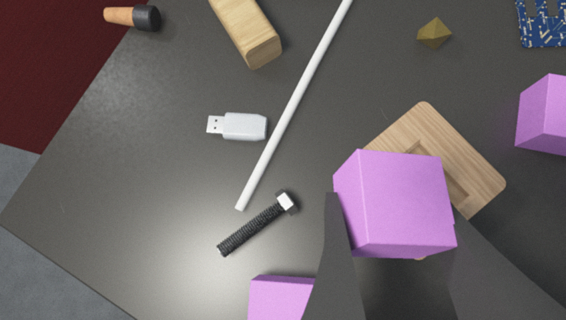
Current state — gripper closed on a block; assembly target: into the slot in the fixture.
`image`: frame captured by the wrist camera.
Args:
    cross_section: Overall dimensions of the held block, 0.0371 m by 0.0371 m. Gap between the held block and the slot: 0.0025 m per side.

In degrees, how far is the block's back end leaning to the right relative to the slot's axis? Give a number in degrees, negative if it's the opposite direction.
+17

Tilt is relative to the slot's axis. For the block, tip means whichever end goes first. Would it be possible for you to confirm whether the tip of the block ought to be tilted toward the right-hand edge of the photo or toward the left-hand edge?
It ought to be tilted toward the right-hand edge.

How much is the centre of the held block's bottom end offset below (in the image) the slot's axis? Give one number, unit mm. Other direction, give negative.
+18

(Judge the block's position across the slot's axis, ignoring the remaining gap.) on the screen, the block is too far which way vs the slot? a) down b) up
a

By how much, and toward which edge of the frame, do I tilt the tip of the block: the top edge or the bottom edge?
12° toward the top edge

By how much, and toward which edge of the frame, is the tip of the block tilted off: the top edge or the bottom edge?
12° toward the bottom edge

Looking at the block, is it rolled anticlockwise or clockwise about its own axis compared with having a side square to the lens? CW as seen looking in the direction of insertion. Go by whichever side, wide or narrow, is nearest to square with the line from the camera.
clockwise

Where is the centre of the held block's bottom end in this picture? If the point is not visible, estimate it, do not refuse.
(373, 216)

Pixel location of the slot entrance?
(419, 190)

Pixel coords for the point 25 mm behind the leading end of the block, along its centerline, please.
(401, 199)

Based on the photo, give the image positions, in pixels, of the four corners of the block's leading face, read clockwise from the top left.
(333, 176), (403, 182), (415, 257), (339, 255)

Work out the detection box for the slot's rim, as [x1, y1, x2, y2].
[369, 142, 471, 240]

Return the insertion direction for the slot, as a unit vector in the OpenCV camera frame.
[0.08, 0.21, 0.97]

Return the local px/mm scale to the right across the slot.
1.7

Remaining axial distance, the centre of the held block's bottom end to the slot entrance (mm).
49 mm

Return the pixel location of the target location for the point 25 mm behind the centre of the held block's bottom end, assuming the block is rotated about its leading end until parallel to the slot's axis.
(384, 212)

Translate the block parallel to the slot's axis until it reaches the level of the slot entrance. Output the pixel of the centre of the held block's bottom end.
(360, 220)

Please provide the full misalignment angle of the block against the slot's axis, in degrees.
21°
